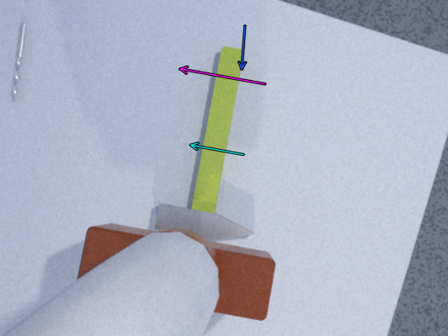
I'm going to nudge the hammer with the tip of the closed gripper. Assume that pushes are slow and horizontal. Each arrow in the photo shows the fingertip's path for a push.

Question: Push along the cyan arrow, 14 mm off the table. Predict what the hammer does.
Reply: It slides, and turns counterclockwise by about 35° (seen from above).
